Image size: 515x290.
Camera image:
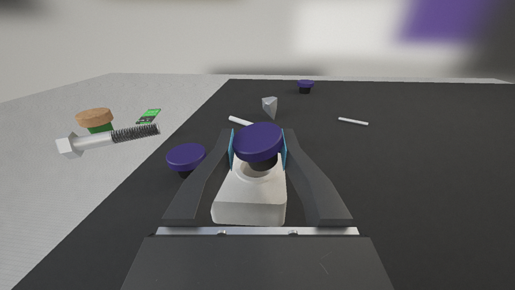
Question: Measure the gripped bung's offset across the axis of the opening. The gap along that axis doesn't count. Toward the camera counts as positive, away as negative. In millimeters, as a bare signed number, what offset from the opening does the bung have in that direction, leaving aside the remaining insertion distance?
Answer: 5.7

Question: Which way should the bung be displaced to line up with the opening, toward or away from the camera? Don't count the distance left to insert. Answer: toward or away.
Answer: away

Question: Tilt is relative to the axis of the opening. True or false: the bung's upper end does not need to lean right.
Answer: false

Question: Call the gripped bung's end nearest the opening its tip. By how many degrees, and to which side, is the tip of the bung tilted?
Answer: 12.6° to the right

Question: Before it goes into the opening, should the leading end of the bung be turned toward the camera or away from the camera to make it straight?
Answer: toward

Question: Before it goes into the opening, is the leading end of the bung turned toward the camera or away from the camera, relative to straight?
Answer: away

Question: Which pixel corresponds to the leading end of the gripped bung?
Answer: [263, 160]

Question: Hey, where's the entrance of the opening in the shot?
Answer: [256, 166]

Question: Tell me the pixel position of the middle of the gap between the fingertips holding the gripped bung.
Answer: [257, 138]

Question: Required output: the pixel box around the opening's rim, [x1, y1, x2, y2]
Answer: [240, 156, 272, 177]

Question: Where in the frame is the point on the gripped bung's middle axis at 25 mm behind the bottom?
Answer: [256, 138]

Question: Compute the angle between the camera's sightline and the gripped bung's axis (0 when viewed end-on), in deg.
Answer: 48.2 deg

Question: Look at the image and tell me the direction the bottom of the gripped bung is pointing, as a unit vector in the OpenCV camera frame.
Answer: [0.23, 0.77, 0.60]

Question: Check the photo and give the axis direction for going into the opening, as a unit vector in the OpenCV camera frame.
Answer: [0.01, 0.84, 0.54]

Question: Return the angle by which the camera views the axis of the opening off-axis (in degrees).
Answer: 50.4 deg

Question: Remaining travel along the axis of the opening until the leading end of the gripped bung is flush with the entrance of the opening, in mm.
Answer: 11.8 mm

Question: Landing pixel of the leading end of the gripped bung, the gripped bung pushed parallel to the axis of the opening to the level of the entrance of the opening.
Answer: [263, 170]
